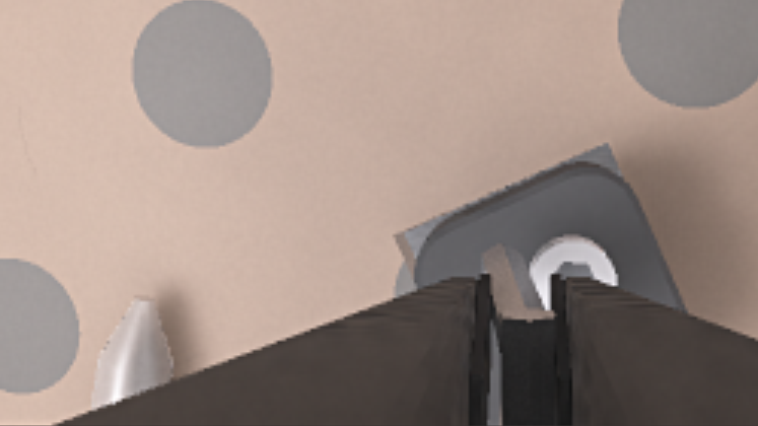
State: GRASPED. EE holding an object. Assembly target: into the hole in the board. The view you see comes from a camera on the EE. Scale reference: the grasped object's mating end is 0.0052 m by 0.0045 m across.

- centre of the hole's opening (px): (573, 284)
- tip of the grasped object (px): (501, 264)
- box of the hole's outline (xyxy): [549, 261, 597, 307]
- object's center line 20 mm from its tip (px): (512, 298)
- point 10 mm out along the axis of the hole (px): (577, 296)
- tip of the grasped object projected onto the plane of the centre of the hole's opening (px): (501, 262)
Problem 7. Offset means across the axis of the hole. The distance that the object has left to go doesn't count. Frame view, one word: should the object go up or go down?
down
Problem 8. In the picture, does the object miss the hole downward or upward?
It misses upward in the picture.
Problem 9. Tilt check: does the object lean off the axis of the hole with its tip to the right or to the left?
left
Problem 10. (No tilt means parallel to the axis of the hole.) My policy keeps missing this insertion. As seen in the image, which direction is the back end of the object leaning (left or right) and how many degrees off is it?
Right, 4 degrees
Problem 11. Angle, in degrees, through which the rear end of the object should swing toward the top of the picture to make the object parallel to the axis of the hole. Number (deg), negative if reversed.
3
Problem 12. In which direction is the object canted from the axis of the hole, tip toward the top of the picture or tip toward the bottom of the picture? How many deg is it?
3 degrees up
